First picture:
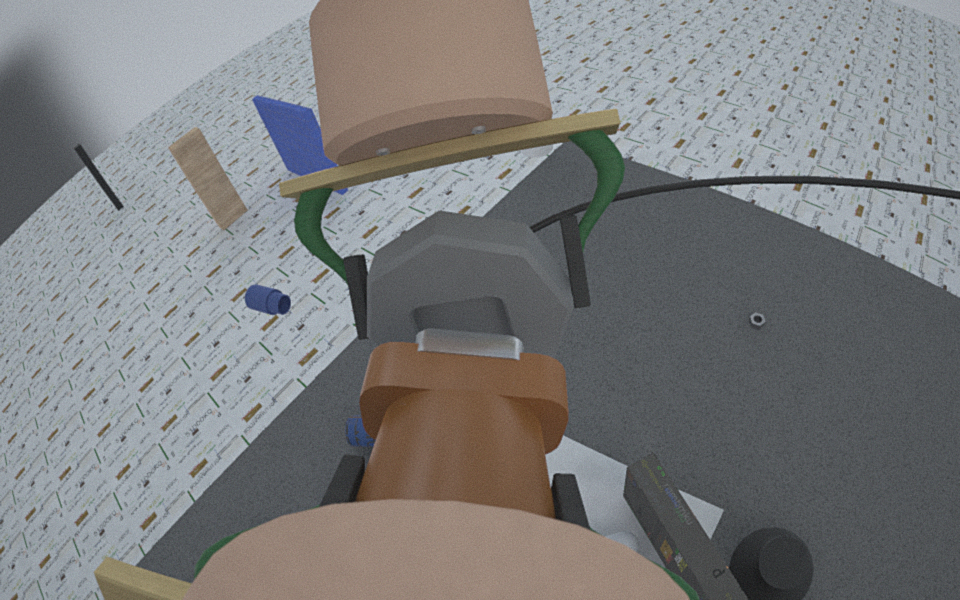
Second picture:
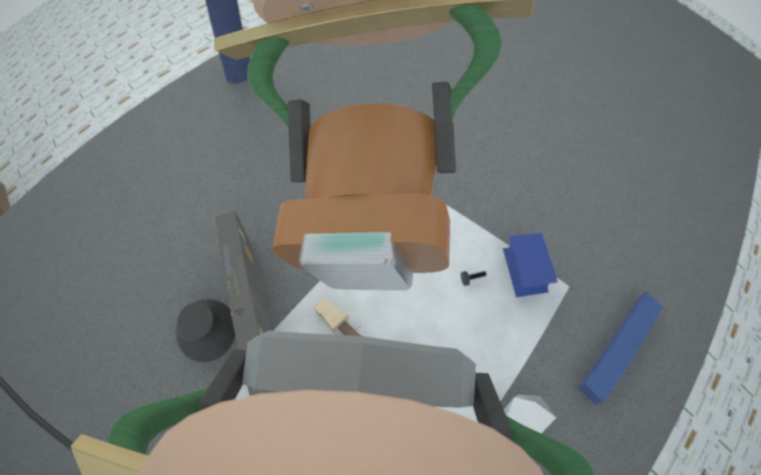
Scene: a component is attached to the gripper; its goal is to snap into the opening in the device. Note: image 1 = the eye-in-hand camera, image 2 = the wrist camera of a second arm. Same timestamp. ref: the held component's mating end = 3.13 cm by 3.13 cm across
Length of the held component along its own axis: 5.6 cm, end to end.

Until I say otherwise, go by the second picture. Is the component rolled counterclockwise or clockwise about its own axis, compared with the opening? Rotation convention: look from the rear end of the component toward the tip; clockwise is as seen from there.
Clockwise

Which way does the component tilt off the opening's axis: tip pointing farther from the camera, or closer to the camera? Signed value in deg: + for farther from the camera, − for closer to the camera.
0

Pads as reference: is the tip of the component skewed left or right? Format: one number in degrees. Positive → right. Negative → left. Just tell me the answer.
0

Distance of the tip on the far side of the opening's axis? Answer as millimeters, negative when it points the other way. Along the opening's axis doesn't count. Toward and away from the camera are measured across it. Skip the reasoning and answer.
-9.7

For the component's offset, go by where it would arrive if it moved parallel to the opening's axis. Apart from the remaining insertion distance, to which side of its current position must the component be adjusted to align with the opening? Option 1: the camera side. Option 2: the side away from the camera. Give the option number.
2
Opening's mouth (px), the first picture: (466, 336)
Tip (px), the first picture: (467, 365)
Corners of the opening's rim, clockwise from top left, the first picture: (408, 310), (500, 296), (519, 360), (436, 371)
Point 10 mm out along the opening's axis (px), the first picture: (464, 357)
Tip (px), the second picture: (357, 278)
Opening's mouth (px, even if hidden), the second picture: (365, 352)
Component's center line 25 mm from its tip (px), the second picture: (365, 209)
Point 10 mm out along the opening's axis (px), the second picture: (368, 323)
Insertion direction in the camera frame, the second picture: [-0.08, 0.93, -0.36]
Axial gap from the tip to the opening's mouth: 22.9 mm
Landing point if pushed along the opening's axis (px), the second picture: (350, 347)
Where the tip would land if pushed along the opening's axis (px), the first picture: (472, 315)
